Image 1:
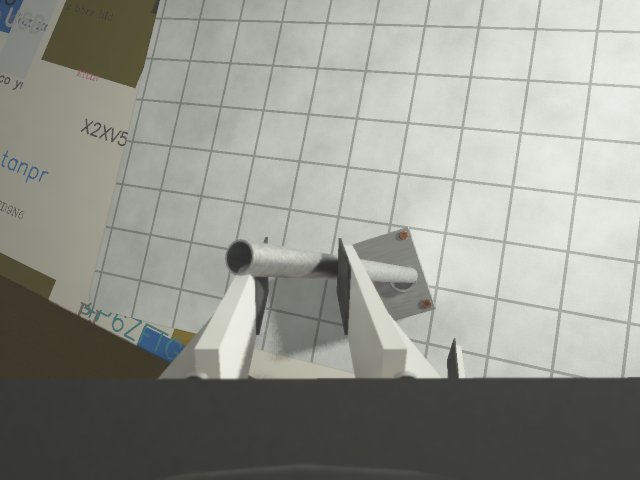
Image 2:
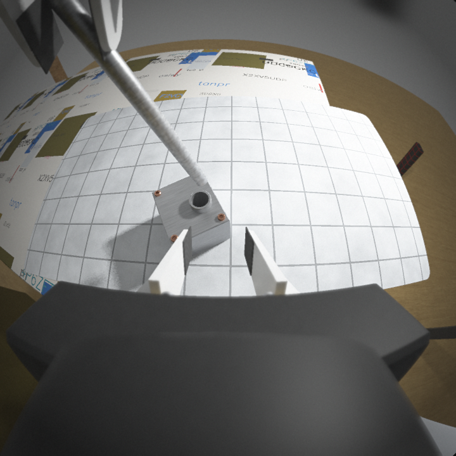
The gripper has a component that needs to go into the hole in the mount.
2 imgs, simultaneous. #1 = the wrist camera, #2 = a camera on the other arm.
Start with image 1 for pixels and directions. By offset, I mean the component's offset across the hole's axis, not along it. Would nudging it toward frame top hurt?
Yes
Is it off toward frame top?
Yes
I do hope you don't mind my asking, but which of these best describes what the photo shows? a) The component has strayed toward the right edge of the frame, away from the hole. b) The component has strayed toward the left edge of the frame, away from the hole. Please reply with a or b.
a
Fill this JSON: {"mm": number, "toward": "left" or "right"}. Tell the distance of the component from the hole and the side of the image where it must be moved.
{"mm": 4.9, "toward": "left"}
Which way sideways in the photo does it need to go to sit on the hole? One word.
left
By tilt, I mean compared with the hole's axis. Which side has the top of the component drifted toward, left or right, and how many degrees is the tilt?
Left, 16°
